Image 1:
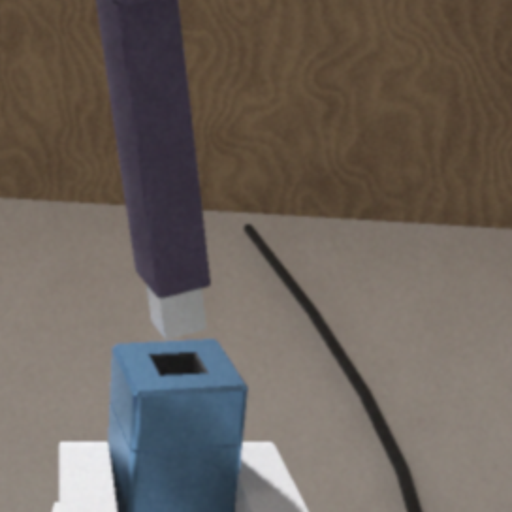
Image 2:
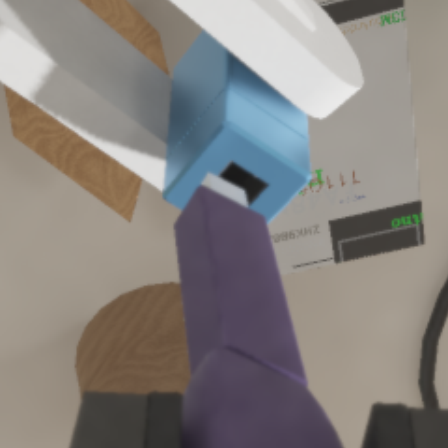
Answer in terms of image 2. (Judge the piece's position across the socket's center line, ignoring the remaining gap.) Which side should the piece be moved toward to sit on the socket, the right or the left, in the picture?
right

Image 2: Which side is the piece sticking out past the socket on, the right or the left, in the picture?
left

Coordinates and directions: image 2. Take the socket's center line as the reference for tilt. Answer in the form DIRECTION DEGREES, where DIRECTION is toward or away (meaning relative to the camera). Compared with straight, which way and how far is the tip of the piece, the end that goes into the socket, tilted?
away 9

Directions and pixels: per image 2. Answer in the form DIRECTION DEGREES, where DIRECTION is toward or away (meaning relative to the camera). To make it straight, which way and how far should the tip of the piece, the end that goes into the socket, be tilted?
toward 9

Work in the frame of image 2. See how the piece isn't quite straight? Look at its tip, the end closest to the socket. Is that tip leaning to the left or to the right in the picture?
Left

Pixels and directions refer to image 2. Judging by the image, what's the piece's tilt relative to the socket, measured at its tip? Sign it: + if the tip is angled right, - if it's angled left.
-6°

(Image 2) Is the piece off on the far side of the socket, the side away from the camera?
No

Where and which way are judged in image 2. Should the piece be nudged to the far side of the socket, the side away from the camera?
Yes

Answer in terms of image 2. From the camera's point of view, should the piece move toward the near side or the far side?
Toward the far side.

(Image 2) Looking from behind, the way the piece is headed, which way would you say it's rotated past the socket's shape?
Counterclockwise.

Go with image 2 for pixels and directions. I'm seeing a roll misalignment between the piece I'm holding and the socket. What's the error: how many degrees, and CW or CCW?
5° CCW
